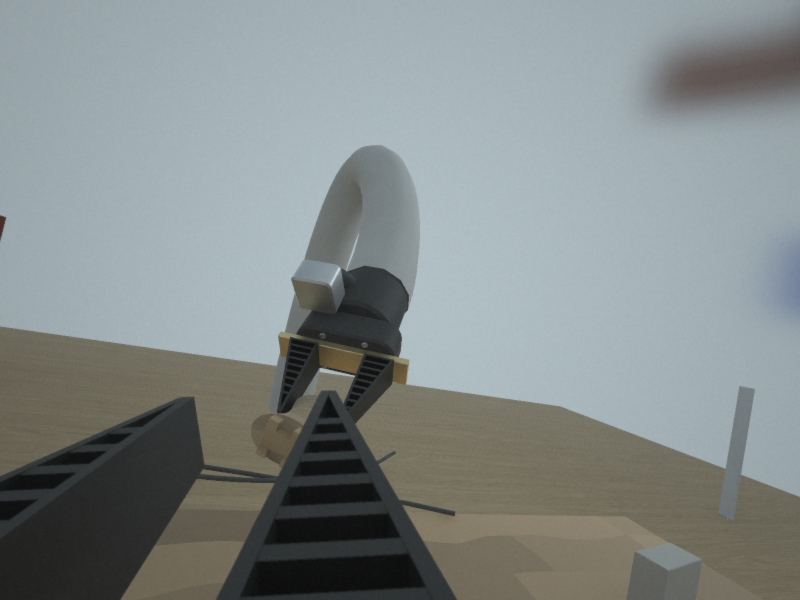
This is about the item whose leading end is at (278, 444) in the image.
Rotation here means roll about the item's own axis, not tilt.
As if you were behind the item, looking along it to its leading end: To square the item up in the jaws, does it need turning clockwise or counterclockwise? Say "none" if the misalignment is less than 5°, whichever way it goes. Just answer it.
Clockwise

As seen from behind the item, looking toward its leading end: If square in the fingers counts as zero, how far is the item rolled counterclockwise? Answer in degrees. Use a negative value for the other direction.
12

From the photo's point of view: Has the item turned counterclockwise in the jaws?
No

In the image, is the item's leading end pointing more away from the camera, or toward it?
Toward
